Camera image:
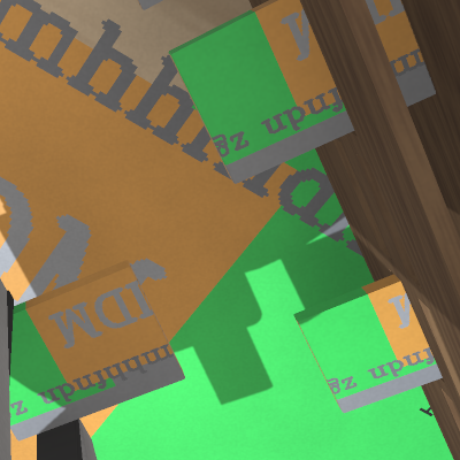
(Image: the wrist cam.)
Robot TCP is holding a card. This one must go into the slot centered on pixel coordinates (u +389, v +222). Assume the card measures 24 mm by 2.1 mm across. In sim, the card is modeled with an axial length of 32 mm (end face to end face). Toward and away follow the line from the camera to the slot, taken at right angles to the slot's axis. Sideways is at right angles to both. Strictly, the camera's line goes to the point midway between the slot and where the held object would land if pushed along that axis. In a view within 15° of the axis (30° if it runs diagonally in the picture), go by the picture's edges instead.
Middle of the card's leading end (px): (157, 320)
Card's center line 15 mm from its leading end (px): (75, 352)
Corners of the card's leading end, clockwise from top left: (127, 259), (182, 369), (185, 378), (129, 266)
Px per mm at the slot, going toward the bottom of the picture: 7.0
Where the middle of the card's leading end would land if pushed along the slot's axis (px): (397, 220)
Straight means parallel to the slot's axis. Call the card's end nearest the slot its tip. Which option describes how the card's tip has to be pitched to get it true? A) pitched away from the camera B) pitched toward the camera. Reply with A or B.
B
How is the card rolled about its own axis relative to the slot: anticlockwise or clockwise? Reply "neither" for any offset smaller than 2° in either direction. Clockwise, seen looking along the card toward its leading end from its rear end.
neither
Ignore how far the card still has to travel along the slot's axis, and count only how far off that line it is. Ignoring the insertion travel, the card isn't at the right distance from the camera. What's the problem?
It's too close to the camera.
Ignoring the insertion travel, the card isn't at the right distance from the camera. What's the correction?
Move it farther from the camera.
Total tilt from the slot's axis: 3.3°
